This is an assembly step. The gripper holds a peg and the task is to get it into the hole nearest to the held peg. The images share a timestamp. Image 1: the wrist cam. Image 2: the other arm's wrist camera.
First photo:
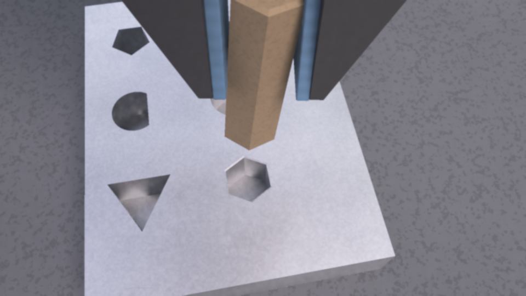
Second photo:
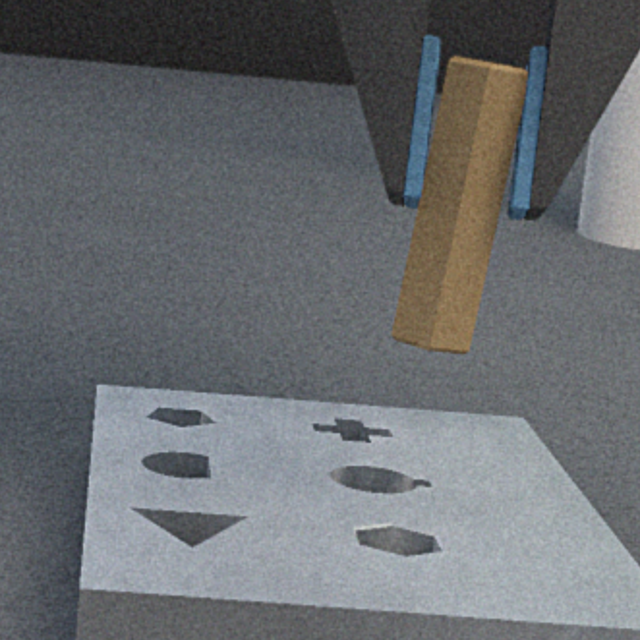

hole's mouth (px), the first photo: (247, 178)
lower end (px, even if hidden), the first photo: (249, 127)
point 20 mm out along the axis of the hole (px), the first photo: (246, 148)
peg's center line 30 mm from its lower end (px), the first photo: (261, 37)
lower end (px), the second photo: (429, 344)
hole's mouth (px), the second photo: (398, 539)
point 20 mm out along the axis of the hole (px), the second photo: (414, 413)
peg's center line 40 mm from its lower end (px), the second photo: (487, 76)
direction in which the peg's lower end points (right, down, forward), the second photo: [-0.18, 0.96, 0.20]
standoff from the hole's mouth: 30.8 mm
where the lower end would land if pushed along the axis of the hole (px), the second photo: (405, 539)
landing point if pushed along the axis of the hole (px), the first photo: (251, 178)
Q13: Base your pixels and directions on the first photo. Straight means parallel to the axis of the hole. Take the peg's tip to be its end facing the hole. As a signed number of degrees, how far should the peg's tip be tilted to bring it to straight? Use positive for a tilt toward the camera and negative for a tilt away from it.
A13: -2.7°
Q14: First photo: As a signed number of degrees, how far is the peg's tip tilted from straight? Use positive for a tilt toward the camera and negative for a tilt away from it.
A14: +2.7°
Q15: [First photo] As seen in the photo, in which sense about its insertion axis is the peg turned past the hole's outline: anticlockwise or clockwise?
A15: clockwise
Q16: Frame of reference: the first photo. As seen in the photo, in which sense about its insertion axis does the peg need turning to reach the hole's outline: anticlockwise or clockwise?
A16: anticlockwise
